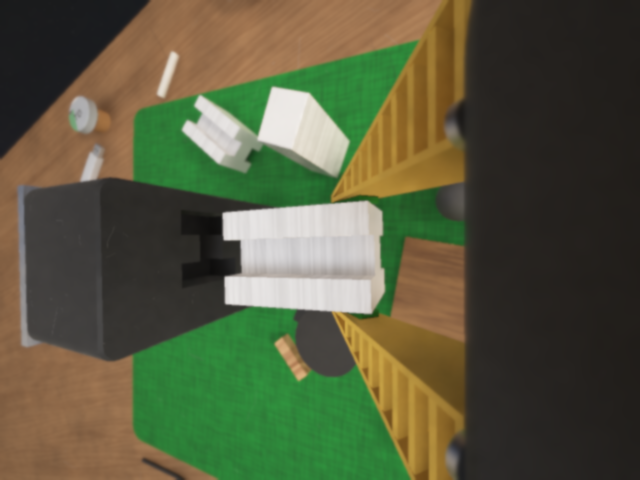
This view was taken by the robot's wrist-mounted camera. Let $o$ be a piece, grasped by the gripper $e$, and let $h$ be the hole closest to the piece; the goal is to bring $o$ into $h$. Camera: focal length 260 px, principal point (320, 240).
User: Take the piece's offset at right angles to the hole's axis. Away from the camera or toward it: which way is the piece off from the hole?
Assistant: toward
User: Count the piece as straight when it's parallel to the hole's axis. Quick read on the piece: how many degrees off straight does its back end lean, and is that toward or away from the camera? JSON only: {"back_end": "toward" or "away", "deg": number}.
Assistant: {"back_end": "away", "deg": 2.1}
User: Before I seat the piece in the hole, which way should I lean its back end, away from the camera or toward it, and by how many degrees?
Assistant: Toward the camera, by 2.1 degrees.
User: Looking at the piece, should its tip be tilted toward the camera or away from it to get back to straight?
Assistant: away
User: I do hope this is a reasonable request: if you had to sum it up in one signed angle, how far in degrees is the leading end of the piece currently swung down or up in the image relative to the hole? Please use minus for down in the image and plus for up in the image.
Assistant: -1.7°
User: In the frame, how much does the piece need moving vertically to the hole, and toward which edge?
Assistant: 3 mm, toward the top edge
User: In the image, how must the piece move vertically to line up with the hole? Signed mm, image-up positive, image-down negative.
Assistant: +3 mm
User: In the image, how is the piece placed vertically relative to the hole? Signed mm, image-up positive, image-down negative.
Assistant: -3 mm
